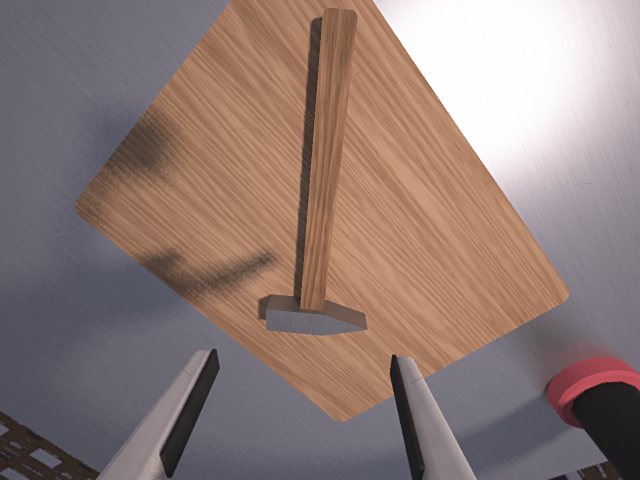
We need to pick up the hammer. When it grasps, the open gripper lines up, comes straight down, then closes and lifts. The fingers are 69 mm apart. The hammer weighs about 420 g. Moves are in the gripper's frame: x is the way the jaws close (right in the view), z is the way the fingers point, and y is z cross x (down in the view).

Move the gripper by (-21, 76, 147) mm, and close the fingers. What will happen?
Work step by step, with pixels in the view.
Open fingertips: (261, 300) and (333, 302)
Their height above the table: 13 mm
Way in: clear.
The fingers overlap it by 11 mm from their tips.
Width at the pads: 53 mm
Once gripped, the pads press on it about 5° from head-on.
Weight: about 420 g
Center of mass: (309, 300), 14 mm horizontally from the middle of where it's gripped
The pads can hold that.
Answer: It's held firmly, and lifts cleanly.
